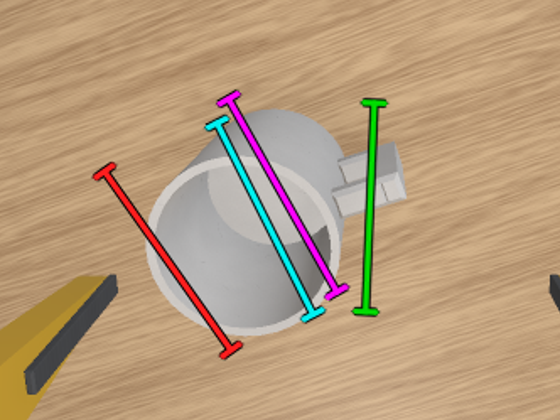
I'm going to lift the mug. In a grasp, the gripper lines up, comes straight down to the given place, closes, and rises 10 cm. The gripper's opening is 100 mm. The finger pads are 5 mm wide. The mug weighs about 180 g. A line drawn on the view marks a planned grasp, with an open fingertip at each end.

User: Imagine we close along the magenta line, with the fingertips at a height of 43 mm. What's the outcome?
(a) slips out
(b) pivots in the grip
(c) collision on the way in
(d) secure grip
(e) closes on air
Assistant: d
